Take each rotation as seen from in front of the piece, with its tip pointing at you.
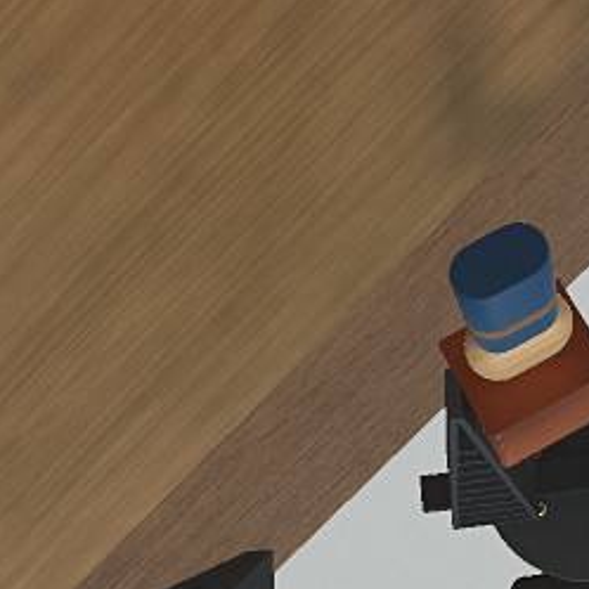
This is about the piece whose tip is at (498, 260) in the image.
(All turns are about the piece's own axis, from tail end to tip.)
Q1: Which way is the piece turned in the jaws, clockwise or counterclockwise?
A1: counterclockwise
